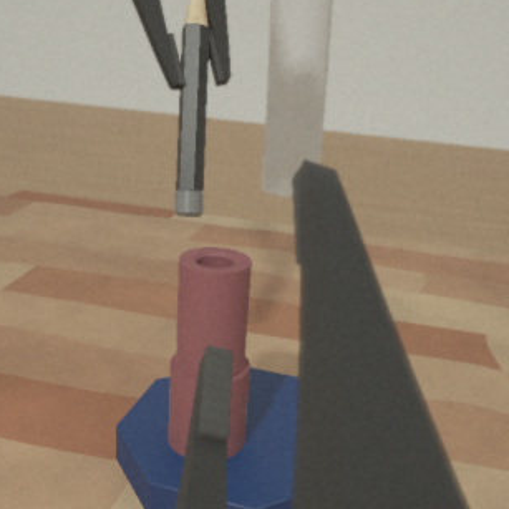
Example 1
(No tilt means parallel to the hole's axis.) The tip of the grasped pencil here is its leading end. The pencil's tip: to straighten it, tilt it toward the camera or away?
Away, by 22°.
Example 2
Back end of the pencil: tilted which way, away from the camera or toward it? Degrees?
Away from the camera, 22°
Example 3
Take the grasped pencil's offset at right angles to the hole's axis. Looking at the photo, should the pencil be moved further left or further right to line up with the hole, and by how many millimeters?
Further right, 10.2 mm
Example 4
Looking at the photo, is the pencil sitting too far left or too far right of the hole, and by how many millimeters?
Too far left, 10.2 mm
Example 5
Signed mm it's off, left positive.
10.2 mm
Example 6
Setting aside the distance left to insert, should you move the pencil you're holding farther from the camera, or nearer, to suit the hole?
Nearer
